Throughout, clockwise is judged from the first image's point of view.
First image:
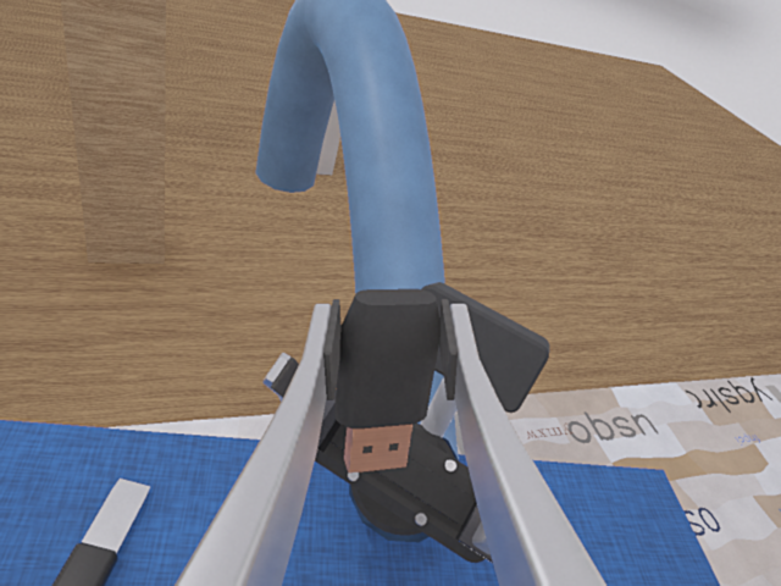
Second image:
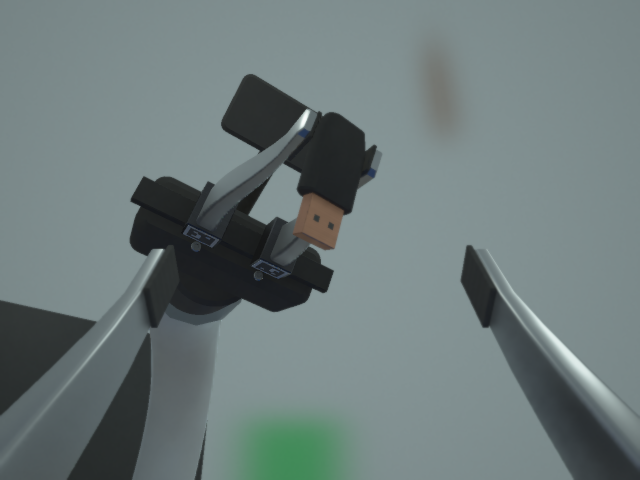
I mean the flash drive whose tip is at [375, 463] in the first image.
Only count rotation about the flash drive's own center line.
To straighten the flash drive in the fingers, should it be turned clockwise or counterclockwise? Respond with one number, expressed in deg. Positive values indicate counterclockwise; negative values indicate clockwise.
-16

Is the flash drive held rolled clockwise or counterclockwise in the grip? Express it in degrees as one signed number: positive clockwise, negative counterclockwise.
-16
